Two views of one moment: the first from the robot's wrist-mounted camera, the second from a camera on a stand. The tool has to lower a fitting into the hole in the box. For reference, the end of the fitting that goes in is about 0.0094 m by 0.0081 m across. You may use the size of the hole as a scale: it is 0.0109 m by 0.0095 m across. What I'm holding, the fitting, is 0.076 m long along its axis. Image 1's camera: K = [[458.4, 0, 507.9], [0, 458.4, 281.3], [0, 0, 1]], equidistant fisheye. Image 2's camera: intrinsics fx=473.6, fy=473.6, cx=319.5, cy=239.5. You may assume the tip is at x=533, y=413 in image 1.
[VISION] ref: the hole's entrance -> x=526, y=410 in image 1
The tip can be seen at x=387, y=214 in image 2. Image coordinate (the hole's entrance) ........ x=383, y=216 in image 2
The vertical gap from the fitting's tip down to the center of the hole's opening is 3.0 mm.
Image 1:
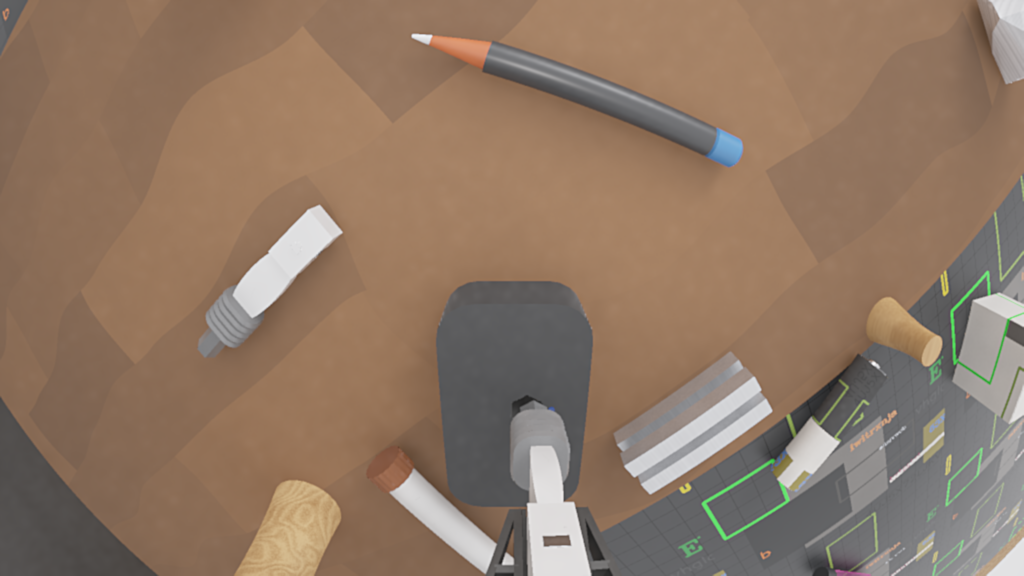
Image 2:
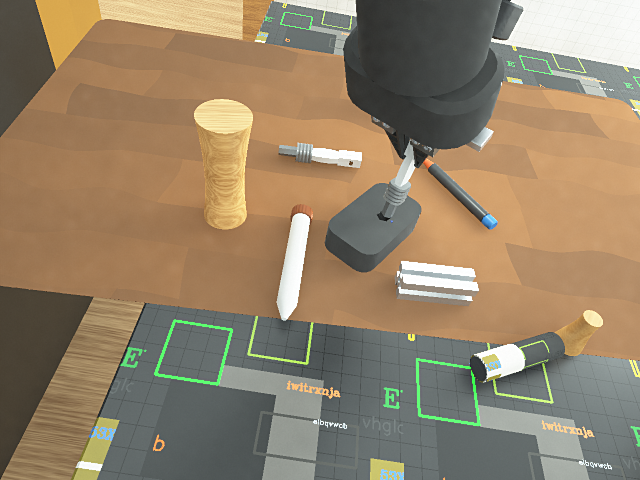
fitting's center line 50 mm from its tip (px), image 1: x=547, y=511
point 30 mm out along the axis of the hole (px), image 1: x=531, y=473
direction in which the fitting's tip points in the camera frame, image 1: [-0.01, -0.15, 0.99]
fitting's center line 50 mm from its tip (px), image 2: x=410, y=161
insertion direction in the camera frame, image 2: [-0.14, 0.66, 0.74]
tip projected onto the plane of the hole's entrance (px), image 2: x=386, y=217
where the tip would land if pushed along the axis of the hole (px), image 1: x=532, y=408
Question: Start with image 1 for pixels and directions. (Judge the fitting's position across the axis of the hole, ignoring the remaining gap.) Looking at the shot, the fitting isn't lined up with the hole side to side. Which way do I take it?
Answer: Left
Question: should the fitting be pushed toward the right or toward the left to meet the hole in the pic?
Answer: toward the left
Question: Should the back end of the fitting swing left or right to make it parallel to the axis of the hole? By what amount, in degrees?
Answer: left, 1 deg
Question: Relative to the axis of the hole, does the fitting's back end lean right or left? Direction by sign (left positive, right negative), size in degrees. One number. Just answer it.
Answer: -1
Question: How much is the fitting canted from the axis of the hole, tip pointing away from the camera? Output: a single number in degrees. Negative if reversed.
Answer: +9
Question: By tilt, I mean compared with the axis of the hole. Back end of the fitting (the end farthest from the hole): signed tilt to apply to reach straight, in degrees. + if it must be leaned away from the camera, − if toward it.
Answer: 9°
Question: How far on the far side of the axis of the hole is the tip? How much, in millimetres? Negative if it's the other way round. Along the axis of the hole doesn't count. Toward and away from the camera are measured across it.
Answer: 0
